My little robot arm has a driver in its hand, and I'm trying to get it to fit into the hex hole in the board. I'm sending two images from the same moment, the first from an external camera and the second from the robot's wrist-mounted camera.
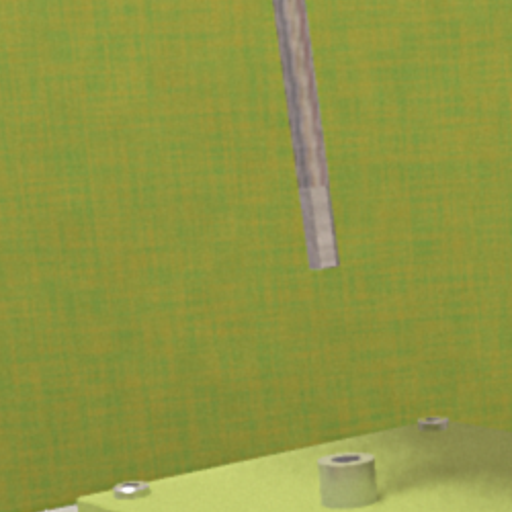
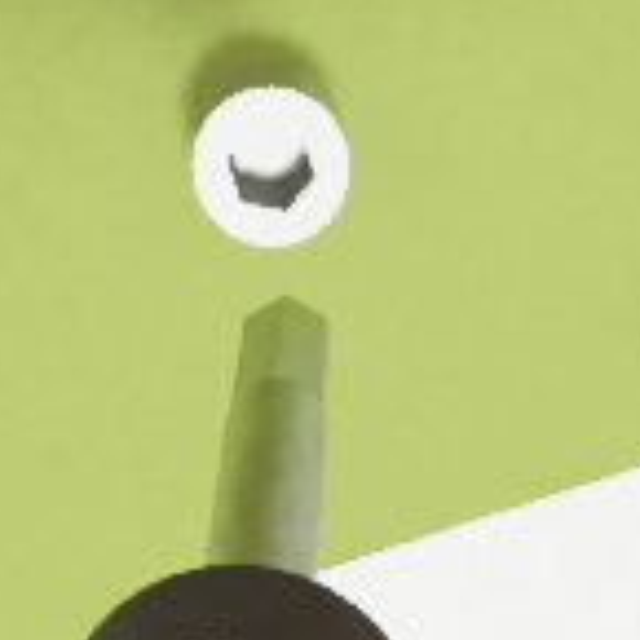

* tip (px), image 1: (325, 268)
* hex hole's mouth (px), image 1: (345, 459)
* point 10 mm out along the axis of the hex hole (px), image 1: (340, 382)
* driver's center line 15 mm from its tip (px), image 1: (308, 145)
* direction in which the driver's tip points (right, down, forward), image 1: [0.11, 0.97, 0.23]
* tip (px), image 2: (286, 339)
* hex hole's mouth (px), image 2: (271, 167)
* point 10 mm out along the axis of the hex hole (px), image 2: (272, 222)
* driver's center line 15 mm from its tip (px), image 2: (271, 476)
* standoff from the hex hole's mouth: 25 mm
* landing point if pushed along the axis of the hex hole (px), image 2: (281, 188)
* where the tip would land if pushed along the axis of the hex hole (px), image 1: (339, 460)
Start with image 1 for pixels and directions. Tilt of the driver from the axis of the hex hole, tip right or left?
right
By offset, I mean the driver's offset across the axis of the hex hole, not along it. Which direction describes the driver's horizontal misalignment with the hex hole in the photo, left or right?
Left
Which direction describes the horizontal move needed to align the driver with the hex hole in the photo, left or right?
Right
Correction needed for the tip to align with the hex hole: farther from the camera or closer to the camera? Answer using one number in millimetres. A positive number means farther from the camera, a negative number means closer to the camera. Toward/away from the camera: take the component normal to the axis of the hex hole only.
1
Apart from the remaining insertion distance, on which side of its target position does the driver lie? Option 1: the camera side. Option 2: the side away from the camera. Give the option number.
1
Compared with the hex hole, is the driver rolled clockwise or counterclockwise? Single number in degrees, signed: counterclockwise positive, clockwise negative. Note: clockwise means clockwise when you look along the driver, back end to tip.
-18.1
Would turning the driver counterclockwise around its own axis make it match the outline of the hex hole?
yes
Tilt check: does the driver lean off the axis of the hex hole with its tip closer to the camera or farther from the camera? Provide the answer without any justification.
closer
